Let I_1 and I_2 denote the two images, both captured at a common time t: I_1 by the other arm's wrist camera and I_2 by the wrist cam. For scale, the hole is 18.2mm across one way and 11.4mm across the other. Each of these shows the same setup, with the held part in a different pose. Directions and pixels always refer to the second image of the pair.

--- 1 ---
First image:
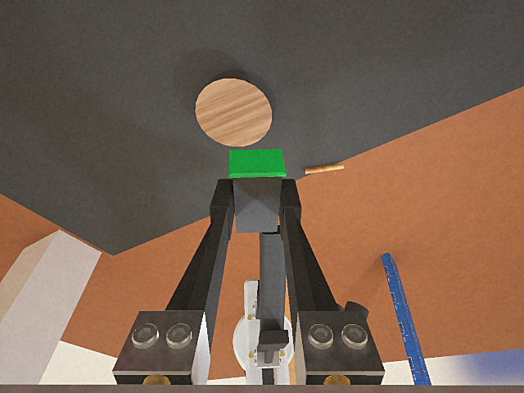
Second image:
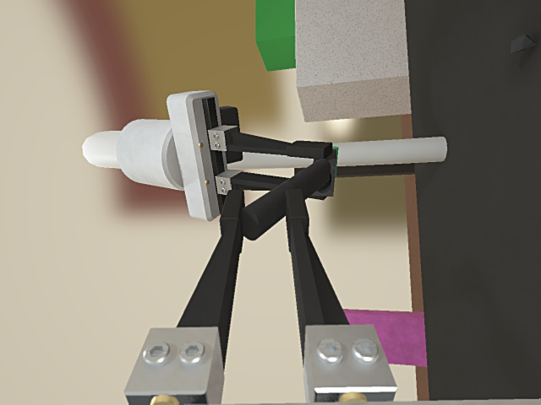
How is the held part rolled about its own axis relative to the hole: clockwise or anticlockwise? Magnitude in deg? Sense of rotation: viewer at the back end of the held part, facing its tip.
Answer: 0°
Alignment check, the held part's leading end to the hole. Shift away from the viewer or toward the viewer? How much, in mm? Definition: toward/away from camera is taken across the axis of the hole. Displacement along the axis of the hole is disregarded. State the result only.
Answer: 11 mm away
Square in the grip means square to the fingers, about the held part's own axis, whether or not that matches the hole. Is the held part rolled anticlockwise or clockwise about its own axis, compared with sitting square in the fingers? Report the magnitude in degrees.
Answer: 0°
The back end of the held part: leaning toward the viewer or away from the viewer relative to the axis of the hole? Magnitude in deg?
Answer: 1° away
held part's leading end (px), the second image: (322, 171)
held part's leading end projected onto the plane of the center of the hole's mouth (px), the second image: (323, 167)

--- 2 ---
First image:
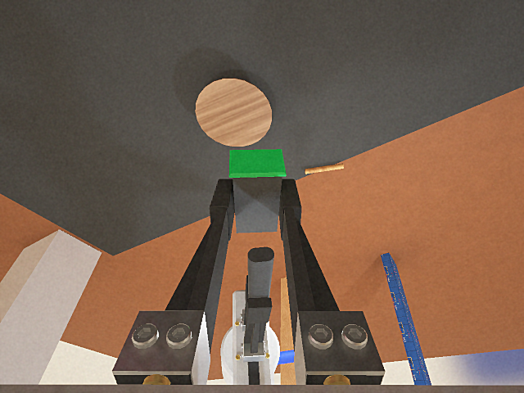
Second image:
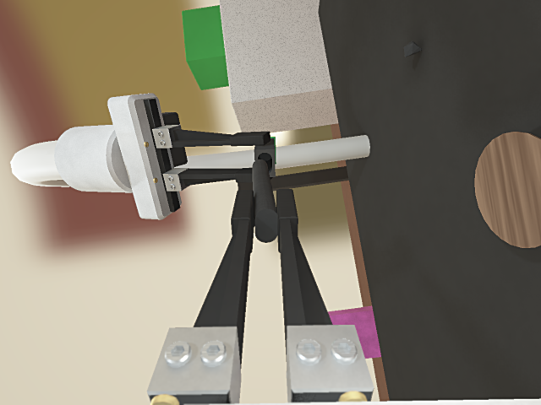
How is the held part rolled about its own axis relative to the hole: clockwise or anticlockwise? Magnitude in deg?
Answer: 3° clockwise
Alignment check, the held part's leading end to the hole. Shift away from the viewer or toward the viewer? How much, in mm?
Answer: 3 mm away
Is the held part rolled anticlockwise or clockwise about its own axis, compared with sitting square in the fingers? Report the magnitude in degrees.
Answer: 2° clockwise
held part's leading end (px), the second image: (259, 171)
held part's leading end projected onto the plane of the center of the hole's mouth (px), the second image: (260, 159)

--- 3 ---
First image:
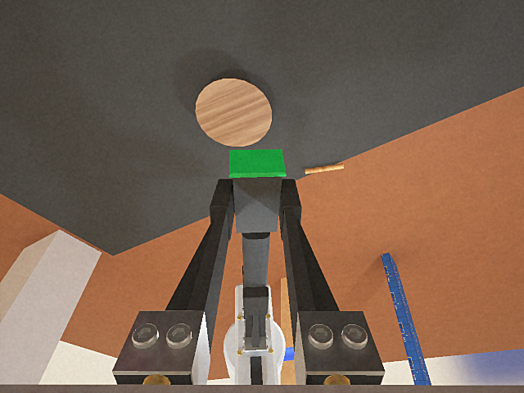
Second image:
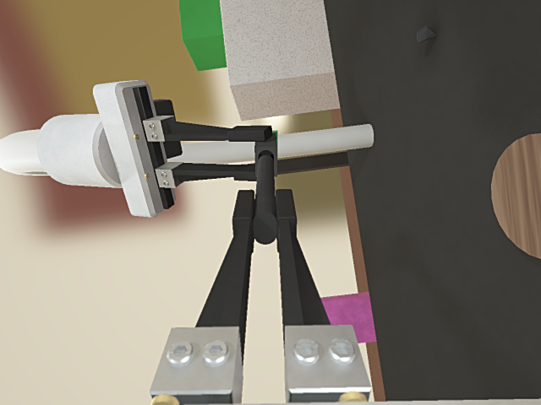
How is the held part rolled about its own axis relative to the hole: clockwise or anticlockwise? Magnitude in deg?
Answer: 0°
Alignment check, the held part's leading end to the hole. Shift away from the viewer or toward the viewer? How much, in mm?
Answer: 0 mm
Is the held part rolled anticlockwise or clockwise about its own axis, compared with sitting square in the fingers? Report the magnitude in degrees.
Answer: 0°
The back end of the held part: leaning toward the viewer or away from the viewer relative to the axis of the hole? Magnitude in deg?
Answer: 0°
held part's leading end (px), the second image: (266, 167)
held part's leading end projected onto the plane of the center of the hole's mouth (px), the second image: (266, 162)

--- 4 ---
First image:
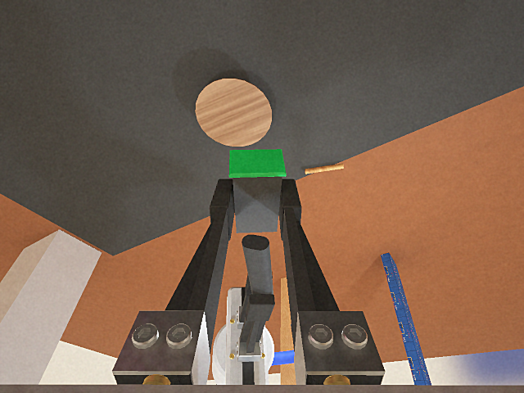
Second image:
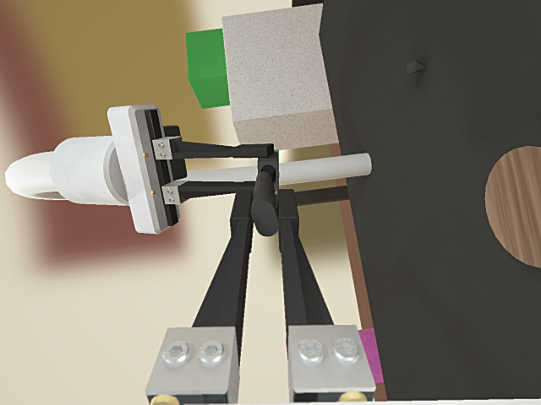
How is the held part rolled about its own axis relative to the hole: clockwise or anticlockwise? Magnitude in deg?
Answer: 18° anticlockwise
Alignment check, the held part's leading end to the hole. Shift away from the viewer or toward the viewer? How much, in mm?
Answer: 1 mm toward
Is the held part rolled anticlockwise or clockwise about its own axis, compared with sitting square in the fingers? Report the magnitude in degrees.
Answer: 18° anticlockwise
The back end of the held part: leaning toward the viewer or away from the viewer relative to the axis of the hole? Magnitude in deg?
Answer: 5° toward
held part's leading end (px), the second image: (265, 183)
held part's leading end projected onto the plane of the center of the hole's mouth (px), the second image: (265, 177)
